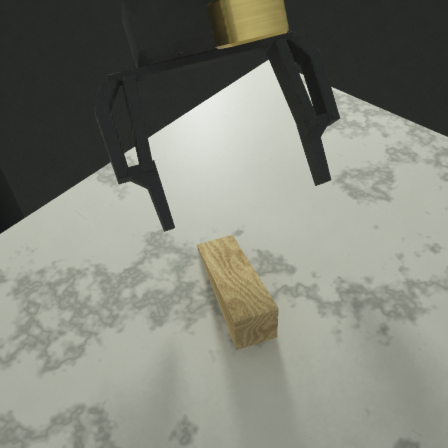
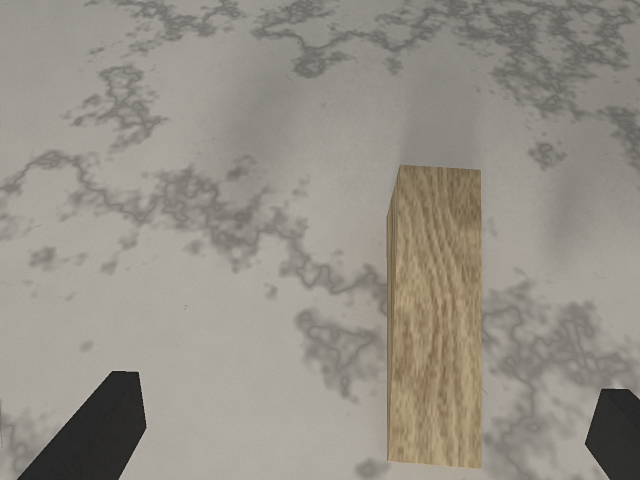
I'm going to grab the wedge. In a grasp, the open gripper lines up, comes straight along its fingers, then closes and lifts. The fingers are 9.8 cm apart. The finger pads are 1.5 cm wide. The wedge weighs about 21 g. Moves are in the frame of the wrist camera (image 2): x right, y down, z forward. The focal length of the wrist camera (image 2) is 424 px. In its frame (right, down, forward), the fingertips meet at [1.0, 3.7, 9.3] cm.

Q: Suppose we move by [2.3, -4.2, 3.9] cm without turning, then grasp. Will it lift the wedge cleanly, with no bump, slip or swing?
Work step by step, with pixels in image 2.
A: Open fingertips: [268, 217] and [584, 227]
Their height above the table: 2.2 cm
Way in: clear.
The fingers overlap it by 0.8 cm from their tips.
Width at the pads: 2.4 cm
Once gripped, the pads press on it head-on.
Weight: about 21 g
Center of mass: [430, 279]
The pads can hold that.
Answer: Yes.
